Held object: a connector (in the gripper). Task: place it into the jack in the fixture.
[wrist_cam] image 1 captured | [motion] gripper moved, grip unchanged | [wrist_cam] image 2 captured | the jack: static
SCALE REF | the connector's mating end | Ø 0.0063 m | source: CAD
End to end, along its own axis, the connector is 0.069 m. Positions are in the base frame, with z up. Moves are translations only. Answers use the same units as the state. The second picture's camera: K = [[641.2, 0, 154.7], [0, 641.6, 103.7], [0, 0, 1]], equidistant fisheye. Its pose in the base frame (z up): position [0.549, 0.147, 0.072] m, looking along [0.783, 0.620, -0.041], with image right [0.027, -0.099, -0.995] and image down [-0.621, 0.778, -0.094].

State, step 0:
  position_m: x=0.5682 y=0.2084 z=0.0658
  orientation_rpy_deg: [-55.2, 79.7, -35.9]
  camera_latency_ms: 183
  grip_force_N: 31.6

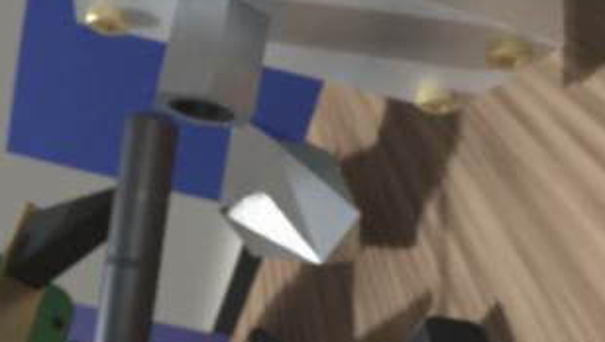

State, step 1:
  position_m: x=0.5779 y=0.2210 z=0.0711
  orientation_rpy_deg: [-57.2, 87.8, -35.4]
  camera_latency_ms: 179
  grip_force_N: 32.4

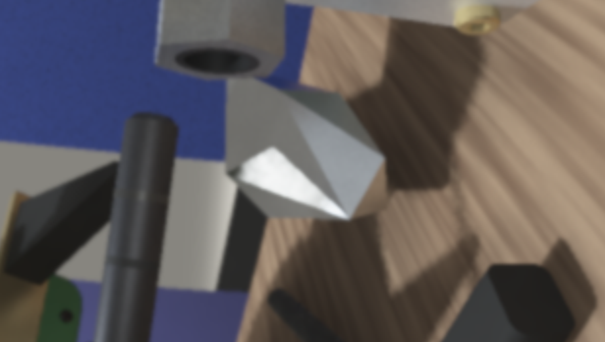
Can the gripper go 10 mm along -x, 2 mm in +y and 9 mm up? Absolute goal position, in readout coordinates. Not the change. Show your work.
Now at x=0.5779 y=0.2210 z=0.0711
Move by x=-0.0100 y=0.0020 z=0.0090
x: 0.5779 - 0.0100 = 0.5679
y: 0.2210 + 0.0020 = 0.2230
z: 0.0711 + 0.0090 = 0.0801
=> x=0.5679 y=0.2230 z=0.0801
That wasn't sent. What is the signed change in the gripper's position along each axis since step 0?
x=0.0097 y=0.0126 z=0.0053
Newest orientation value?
[-57.2, 87.8, -35.4]
